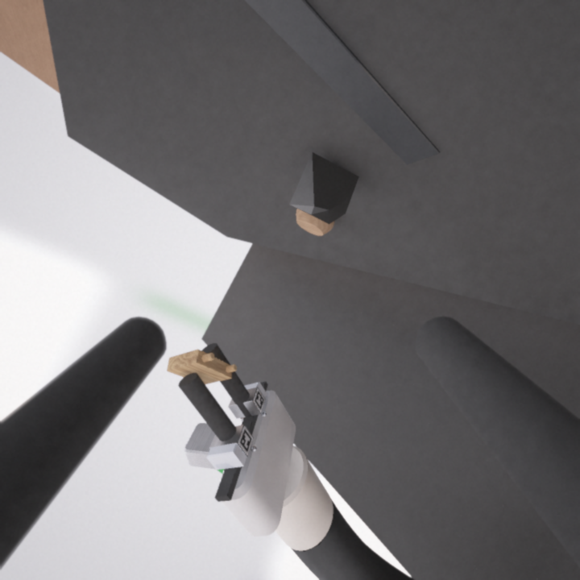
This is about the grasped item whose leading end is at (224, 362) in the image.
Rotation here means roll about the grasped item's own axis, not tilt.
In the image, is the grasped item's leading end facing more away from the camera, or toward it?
Toward
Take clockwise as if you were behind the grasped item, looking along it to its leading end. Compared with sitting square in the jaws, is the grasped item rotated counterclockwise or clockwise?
Clockwise
